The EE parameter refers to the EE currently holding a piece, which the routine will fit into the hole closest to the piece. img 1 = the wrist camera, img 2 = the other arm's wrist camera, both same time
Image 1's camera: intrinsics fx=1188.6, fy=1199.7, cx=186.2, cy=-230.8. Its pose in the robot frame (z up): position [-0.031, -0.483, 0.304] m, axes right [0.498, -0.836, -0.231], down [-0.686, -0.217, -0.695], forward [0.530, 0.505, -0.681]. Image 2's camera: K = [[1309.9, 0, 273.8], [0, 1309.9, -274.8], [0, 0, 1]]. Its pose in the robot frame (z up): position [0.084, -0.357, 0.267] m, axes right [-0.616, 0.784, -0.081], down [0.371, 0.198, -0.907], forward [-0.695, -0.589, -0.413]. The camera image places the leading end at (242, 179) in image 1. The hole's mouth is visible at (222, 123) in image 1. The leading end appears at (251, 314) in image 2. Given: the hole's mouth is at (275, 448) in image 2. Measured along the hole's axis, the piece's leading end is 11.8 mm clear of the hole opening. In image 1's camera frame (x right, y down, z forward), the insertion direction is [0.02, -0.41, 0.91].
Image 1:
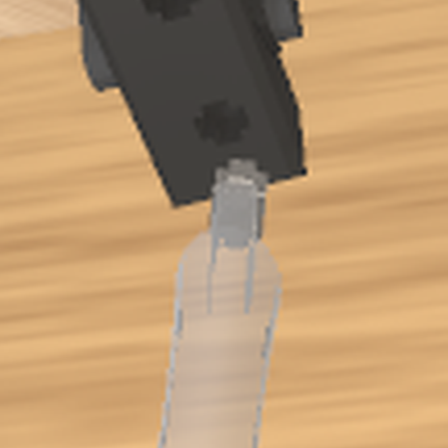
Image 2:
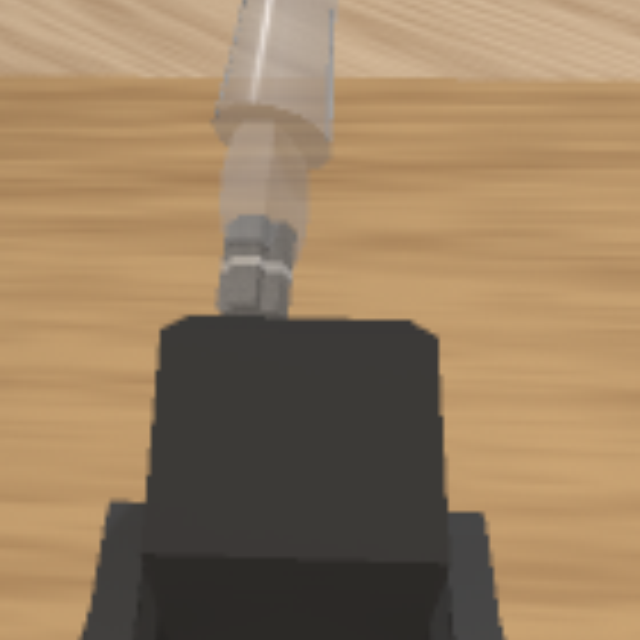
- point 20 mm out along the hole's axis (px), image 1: (223, 234)
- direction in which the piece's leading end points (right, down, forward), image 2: [-0.12, 0.76, -0.64]
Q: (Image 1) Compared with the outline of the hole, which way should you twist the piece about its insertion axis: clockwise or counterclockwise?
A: Twist it counterclockwise.
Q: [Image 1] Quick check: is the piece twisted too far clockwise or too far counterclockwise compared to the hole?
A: clockwise
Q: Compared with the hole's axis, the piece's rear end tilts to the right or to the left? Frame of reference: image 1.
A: left
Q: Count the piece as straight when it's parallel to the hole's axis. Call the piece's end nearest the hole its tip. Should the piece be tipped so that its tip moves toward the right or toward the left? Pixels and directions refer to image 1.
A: Its tip should move toward the left.
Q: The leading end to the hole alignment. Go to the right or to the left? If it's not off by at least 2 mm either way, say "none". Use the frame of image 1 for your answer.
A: left
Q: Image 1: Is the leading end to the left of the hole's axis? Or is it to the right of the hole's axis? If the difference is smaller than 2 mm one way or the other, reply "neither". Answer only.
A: right
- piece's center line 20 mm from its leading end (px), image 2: (275, 120)
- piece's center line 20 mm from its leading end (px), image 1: (226, 300)
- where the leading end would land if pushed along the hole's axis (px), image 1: (239, 117)
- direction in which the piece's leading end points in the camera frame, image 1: [0.13, -0.36, 0.92]
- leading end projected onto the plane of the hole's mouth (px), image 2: (246, 447)
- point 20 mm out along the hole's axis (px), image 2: (280, 234)
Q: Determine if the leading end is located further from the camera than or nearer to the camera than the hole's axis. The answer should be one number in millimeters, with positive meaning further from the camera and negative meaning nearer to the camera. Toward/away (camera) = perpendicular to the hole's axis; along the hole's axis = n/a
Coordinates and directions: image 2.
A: 0
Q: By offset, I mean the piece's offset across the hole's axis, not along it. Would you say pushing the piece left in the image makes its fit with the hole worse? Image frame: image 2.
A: Yes
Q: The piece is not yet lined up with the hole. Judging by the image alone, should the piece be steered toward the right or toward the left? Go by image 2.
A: Toward the right
